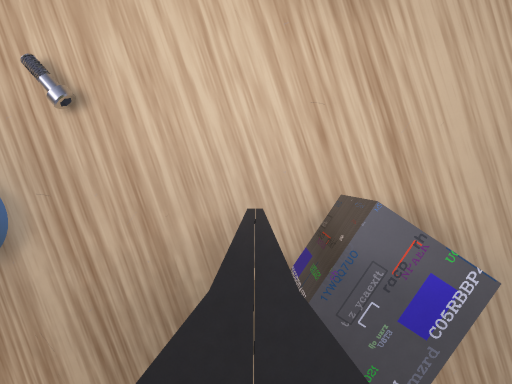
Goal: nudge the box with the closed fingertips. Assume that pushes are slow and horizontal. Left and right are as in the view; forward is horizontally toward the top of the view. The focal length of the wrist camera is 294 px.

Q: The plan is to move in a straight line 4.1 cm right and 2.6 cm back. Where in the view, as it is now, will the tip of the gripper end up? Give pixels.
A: [347, 273]

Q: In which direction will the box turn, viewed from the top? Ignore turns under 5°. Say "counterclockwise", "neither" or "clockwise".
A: neither
